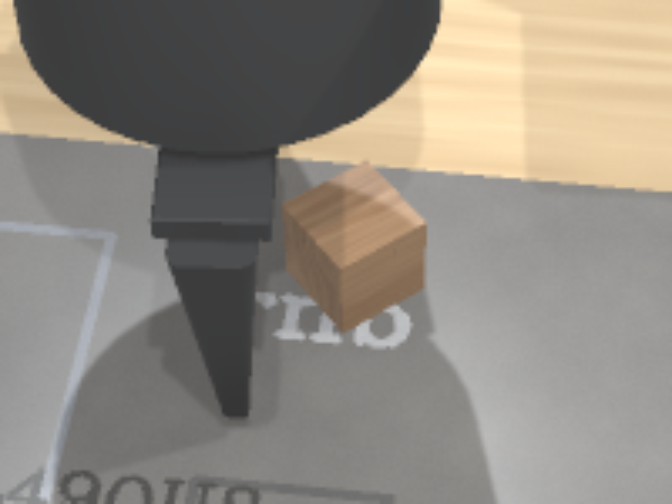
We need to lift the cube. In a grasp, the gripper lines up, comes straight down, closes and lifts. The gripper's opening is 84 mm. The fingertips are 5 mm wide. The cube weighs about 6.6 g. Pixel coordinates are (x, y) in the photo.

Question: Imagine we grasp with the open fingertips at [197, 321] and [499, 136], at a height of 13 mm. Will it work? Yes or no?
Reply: Yes
